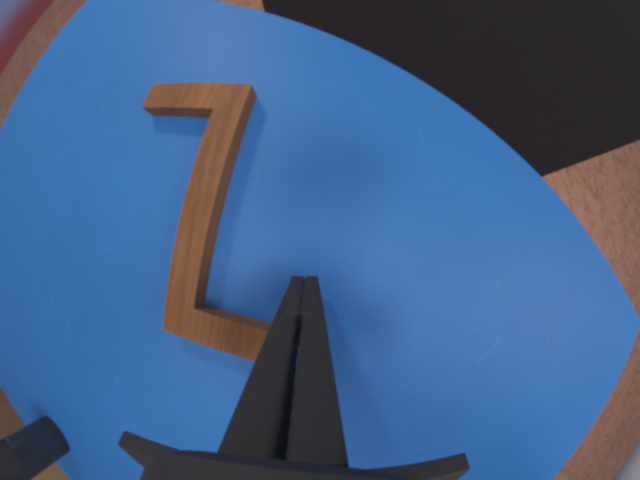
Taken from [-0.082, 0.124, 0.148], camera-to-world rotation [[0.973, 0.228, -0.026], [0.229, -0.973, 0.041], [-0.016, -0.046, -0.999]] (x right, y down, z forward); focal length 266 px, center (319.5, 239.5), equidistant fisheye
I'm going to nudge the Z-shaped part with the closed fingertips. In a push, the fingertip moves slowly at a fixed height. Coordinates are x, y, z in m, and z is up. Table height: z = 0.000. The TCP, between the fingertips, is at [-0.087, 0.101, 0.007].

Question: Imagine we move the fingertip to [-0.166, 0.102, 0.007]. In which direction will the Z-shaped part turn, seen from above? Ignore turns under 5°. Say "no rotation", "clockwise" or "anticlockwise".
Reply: clockwise
